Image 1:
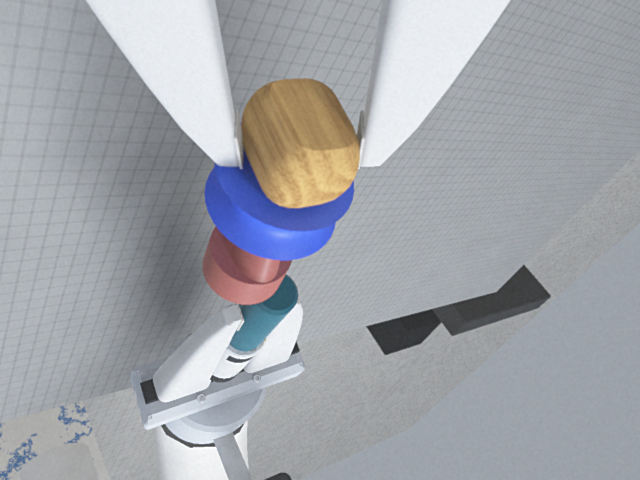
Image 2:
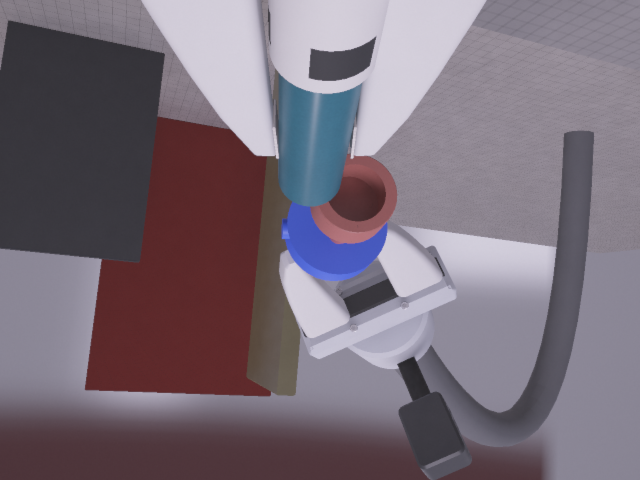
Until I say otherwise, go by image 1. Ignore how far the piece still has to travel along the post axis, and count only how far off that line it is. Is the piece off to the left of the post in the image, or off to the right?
It's off to the left.

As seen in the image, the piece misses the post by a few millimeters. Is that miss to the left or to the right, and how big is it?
To the left, 17 mm

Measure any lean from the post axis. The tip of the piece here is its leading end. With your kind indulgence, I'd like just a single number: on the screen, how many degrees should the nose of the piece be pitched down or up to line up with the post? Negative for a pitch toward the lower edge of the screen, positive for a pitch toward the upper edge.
+8°

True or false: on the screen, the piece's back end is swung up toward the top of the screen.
True

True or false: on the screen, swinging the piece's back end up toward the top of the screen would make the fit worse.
True
